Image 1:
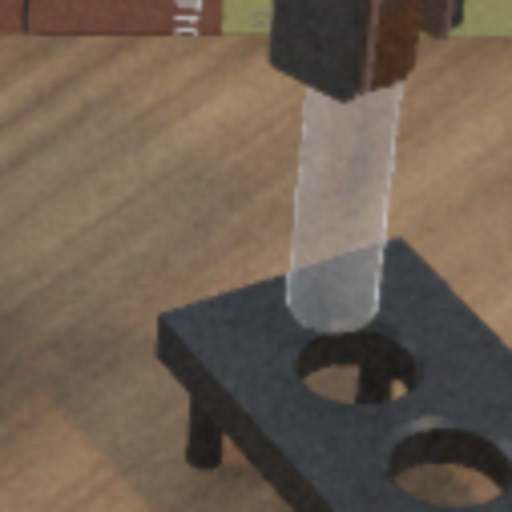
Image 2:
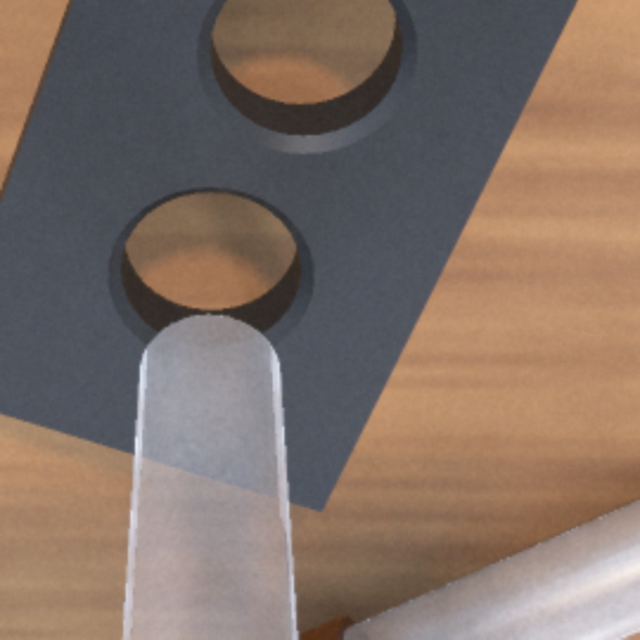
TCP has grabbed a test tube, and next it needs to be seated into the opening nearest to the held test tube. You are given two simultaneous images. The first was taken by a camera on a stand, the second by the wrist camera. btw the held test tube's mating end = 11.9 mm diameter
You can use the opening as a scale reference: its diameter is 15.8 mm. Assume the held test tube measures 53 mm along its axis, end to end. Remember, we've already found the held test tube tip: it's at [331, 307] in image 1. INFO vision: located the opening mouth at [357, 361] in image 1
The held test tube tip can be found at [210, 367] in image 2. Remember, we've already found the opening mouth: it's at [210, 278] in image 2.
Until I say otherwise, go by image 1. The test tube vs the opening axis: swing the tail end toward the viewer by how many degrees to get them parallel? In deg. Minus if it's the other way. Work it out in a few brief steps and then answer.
If it were straight, the test tube would be seen about 51° from end-on
It's seen about 51° from end-on
Its tail end leans 51 - 51 = 0°
Answer: 0

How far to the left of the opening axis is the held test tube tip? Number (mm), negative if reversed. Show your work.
Leading end at [331, 307], opening at [357, 361]
Gap along the axis ≈ 6.2 mm
Pushed straight in, it lands at [327, 344]
Its miss has a component of 31.6 px to the left
Scale that way ≈ 7.64 px/mm
Offset = 31.6 / 7.64 = 4.1 mm
Answer: 4.1

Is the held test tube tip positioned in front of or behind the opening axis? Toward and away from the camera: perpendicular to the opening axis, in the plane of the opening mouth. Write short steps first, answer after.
Image 1: leading end at [331, 307], opening at [357, 361]
Image 2: leading end at [210, 367], opening at [210, 278]
Let g be the gap along the axis, d the offset away from image 1's camera, and s the offset to the right in image 1
s ≈ -4.1 mm
In image 1 it looks 6.6 mm out along the axis: 0.78 g + 0.63 d = 6.6
In image 2 it looks -0.1 mm across the axis (right is positive): -0.83 d - 0.56 s = -0.1
Solving: g = 6.1 mm, d = 2.9 mm
Answer: Behind

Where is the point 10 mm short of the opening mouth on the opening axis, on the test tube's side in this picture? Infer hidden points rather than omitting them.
[364, 302]

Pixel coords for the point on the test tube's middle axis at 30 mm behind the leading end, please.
[350, 125]

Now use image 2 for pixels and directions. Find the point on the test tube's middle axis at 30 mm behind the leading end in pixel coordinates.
[209, 619]

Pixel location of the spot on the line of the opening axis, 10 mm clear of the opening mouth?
[210, 343]

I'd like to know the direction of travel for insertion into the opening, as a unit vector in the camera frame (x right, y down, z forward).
[0.03, -0.42, 0.91]

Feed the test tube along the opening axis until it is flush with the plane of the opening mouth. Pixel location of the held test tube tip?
[210, 327]
